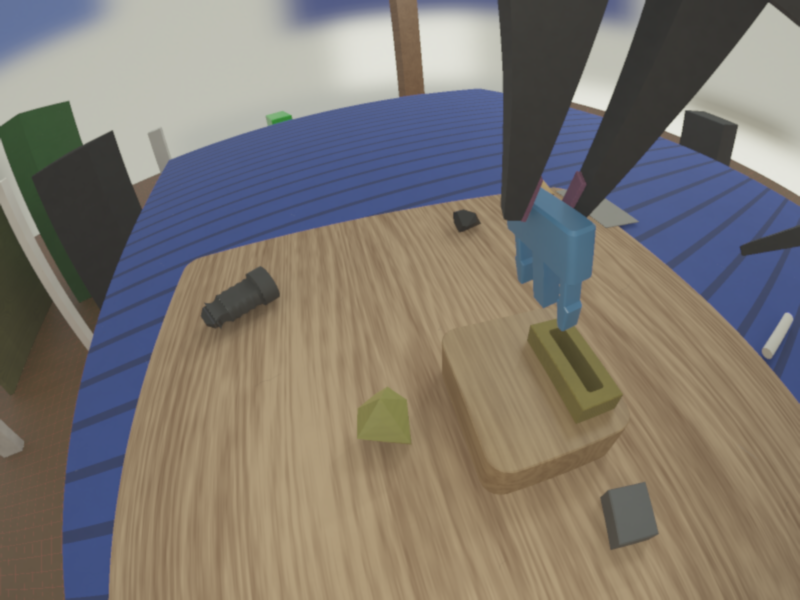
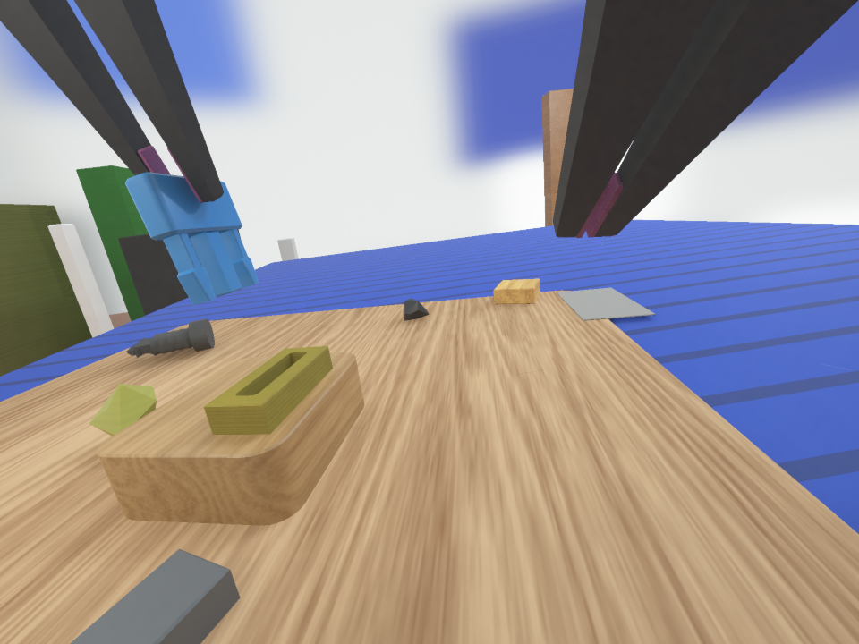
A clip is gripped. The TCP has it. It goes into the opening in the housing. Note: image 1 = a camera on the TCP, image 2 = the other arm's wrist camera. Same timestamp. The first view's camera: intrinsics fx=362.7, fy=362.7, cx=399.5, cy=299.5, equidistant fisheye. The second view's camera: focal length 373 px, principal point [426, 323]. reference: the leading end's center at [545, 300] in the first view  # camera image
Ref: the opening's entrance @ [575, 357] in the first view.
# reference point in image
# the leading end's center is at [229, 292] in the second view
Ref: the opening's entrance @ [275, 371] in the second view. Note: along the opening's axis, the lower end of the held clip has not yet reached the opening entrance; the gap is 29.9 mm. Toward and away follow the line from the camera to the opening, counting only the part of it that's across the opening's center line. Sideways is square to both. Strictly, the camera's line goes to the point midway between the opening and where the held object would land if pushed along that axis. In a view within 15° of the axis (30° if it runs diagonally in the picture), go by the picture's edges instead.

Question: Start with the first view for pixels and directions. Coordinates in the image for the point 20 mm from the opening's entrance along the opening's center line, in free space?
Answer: [587, 324]
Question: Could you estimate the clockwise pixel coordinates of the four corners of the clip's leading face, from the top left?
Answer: [517, 279], [531, 273], [578, 323], [562, 331]
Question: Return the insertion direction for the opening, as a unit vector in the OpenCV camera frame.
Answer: [0.09, 0.76, 0.64]
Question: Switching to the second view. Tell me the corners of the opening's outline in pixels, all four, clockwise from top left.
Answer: [232, 396], [290, 352], [308, 351], [255, 395]
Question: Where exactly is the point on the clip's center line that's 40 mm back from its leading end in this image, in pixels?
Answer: [183, 187]
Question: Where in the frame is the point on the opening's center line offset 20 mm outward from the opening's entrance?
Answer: [262, 321]
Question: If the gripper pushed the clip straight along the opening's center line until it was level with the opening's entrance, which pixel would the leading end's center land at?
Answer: [249, 363]
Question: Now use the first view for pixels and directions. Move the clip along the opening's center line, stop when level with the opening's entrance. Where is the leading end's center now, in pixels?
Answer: [533, 352]
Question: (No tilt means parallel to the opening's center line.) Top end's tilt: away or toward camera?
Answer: toward
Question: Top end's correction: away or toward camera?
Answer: away
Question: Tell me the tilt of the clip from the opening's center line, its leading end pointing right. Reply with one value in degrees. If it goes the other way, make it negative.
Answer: 7
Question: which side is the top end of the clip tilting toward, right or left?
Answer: left
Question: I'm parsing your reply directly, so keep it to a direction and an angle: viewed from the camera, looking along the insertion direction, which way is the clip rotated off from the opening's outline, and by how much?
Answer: counterclockwise 4°
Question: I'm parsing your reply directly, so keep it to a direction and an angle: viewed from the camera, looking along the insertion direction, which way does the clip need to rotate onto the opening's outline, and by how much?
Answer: clockwise 4°
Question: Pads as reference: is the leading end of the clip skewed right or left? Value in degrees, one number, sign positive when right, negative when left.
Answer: 14
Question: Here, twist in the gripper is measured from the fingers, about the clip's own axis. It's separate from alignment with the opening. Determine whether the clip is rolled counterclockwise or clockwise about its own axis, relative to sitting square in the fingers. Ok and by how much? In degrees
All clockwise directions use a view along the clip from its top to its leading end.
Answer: counterclockwise, 15 degrees
